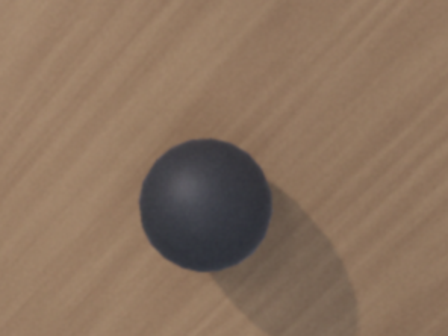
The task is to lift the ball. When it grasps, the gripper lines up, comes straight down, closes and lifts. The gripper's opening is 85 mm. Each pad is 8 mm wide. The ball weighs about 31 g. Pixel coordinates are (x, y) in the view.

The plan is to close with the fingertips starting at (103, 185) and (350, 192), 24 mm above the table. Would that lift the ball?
Yes.
